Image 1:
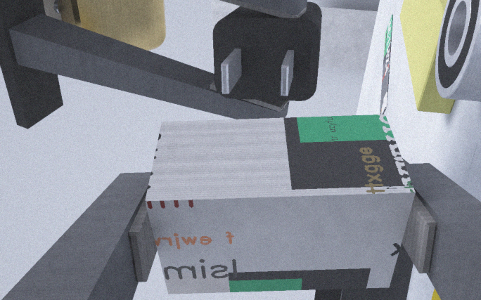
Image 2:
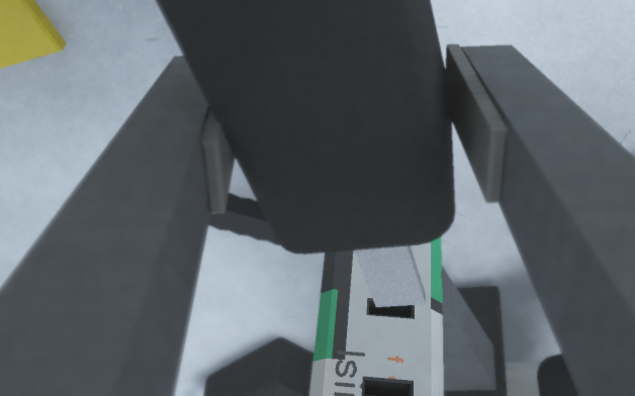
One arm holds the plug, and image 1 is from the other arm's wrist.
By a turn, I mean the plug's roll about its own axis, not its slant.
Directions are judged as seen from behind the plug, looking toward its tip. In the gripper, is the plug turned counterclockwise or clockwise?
clockwise
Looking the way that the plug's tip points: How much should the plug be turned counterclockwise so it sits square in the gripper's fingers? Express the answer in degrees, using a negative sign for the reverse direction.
8.3
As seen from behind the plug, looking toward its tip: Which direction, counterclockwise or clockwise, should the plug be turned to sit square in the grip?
counterclockwise
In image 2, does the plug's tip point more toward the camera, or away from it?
away
